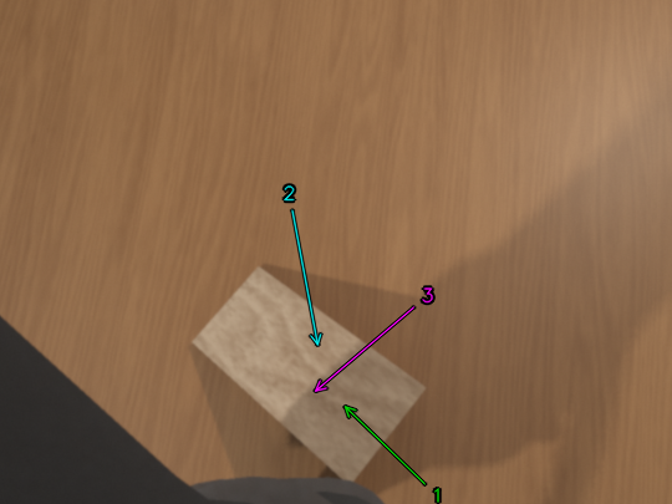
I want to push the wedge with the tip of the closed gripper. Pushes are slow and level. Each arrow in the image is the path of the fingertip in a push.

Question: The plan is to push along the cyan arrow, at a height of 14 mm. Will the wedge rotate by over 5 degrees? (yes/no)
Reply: yes
